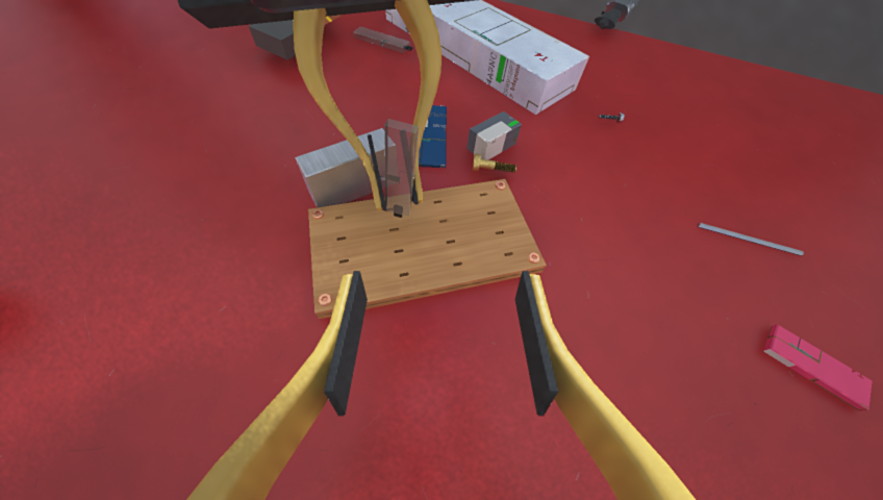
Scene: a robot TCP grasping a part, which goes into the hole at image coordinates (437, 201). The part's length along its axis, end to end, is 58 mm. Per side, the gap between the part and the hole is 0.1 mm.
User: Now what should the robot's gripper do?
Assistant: Swing the part's top 5° left, pivoting on its tip. Twist it 26° counterclockwise, as seen from its top. Move the part 23.2 mm right and 17.8 mm to the far side. Then slide it straight in.

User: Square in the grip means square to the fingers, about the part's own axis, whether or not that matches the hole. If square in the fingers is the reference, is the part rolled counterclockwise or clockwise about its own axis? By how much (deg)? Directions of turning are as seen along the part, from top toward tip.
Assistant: Hard to tell from this view: somewhere between 34° clockwise and 5° counterclockwise. A closer look or another angle would help.
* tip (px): (397, 215)
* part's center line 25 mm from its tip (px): (399, 183)
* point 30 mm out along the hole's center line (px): (440, 165)
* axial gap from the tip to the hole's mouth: 8.8 mm
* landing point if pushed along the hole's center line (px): (398, 225)
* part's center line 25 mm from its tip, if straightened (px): (395, 184)
